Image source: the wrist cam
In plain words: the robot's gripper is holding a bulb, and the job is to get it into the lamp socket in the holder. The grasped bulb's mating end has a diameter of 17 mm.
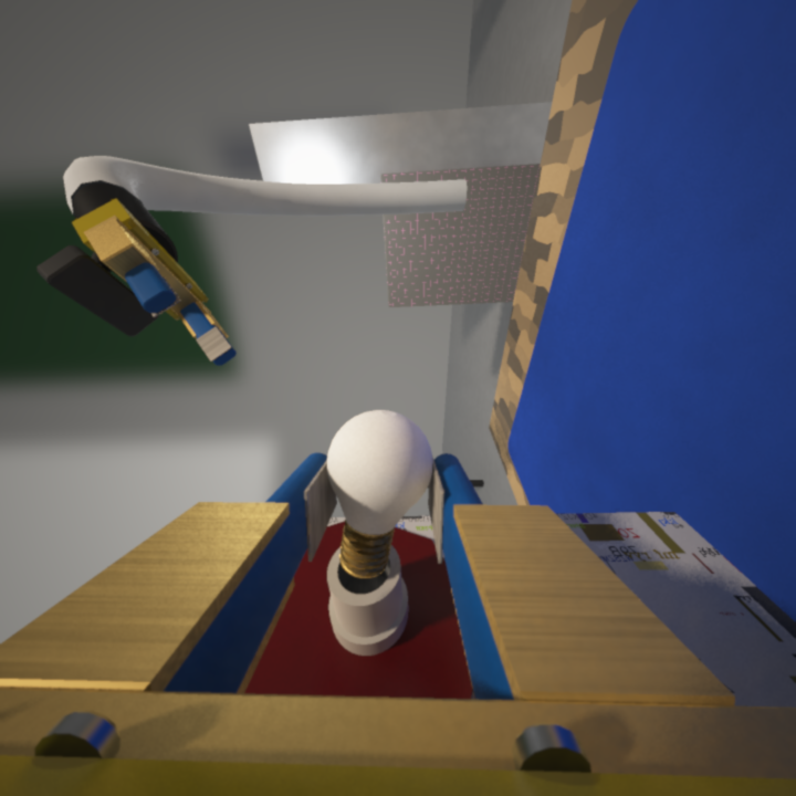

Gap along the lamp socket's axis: 2 mm
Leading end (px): (363,559)
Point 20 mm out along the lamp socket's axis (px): (358,526)

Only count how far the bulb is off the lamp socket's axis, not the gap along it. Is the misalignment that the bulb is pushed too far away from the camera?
Yes

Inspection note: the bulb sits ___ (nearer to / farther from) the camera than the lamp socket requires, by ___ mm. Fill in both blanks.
Farther from, 1 mm

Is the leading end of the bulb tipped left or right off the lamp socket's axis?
Left

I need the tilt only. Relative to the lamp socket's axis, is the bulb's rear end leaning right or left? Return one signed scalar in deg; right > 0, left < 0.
14.9
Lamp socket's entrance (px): (364,567)
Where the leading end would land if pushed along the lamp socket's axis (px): (364,564)
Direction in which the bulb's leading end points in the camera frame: [-0.17, 0.96, 0.24]
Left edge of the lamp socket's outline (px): (337,573)

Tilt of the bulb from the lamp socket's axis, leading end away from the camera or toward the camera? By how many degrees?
Toward, 9.7 degrees

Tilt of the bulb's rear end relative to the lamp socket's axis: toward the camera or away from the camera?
Away
